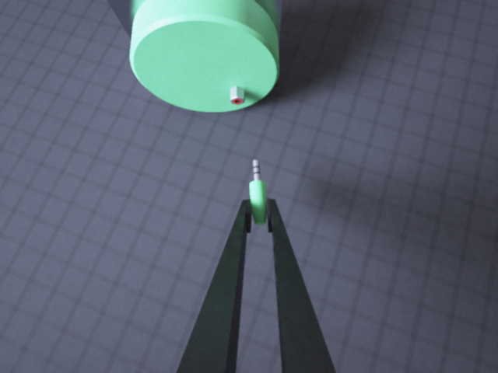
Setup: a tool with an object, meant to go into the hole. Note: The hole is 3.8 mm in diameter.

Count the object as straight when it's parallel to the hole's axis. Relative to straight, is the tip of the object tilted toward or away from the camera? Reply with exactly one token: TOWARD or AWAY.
AWAY
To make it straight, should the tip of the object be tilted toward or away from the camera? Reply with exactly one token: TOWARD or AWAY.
TOWARD
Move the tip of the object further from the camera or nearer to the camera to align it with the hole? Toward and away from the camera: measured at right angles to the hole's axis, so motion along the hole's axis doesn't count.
Further
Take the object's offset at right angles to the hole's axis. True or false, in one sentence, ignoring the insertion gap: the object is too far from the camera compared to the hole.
False, it is not too far from the camera.
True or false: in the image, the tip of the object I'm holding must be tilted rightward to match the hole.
True
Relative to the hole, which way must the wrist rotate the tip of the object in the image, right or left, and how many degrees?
Right, 2 degrees
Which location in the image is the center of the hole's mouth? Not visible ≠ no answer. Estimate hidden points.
(237, 101)
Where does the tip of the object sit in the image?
(255, 160)
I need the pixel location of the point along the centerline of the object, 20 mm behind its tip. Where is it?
(258, 194)
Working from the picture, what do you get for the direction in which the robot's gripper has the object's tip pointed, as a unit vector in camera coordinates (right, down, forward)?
[-0.06, -0.92, 0.38]
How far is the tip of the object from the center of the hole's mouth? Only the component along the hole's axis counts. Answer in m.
0.042 m
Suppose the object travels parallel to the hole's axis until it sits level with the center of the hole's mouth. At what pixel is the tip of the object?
(254, 94)
